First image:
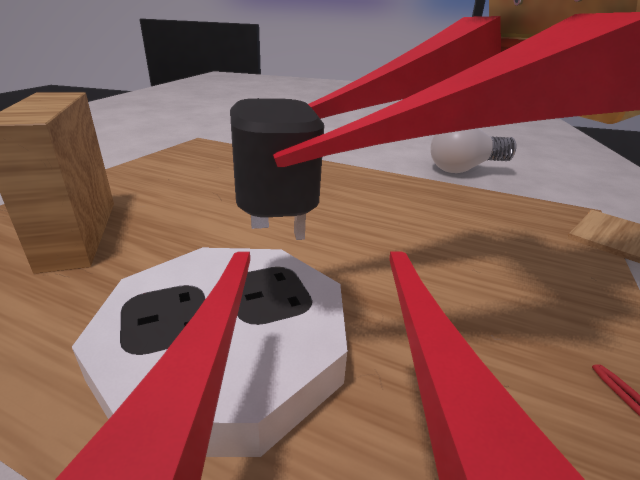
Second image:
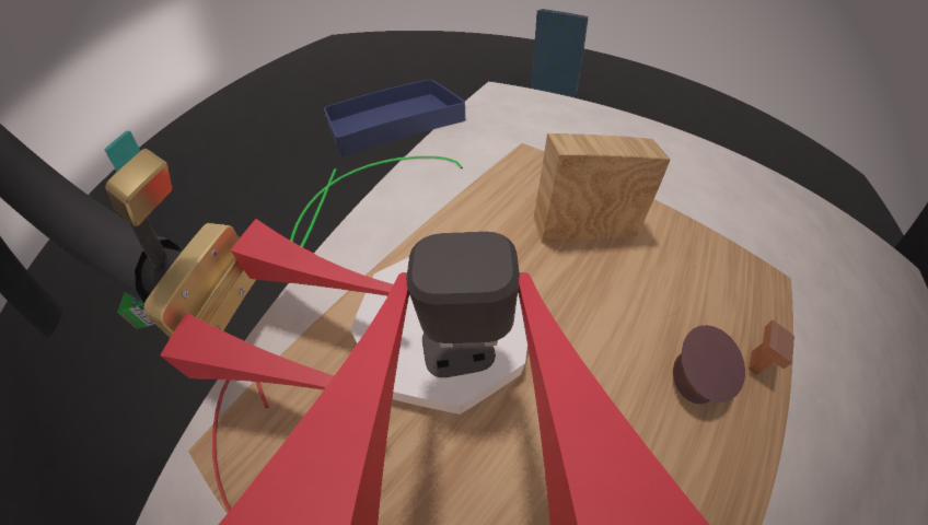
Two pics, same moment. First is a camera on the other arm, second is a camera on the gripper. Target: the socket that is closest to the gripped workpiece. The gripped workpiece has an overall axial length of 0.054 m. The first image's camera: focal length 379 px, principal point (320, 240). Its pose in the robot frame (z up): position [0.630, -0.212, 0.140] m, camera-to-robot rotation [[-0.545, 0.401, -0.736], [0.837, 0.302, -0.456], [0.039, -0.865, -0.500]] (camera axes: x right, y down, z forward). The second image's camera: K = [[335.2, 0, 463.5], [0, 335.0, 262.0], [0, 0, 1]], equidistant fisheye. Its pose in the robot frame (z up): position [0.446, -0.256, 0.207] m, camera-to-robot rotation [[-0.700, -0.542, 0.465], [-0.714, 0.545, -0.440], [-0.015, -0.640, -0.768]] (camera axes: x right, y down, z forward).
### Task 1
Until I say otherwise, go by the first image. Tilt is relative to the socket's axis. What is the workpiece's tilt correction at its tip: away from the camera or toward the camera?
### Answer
The tip needs 3° toward the camera.
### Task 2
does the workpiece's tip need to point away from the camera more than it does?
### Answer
no
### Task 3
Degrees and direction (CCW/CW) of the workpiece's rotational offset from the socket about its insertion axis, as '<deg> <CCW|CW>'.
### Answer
11 CW
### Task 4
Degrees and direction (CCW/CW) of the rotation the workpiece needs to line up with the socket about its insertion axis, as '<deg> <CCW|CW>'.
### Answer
11 CCW
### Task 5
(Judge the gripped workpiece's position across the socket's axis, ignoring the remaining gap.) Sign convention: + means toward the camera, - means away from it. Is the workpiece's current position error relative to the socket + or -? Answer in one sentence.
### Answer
The error is -.
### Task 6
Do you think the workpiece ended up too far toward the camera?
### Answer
No
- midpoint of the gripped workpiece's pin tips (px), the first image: (275, 225)
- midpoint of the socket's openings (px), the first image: (268, 292)
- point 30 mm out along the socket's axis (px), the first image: (266, 241)
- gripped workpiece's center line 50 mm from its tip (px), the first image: (275, 119)
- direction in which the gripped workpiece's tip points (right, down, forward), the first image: [-0.06, 0.84, 0.54]
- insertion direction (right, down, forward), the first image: [-0.04, 0.87, 0.50]
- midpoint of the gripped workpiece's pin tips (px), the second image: (468, 327)
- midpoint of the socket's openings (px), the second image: (458, 346)
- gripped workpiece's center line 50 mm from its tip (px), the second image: (462, 267)
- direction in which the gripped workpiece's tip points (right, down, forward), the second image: [0.06, 0.63, 0.77]
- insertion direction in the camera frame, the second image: [0.01, 0.64, 0.77]
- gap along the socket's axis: 34 mm
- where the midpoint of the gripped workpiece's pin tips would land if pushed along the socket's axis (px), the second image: (469, 354)
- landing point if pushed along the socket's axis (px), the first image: (276, 283)
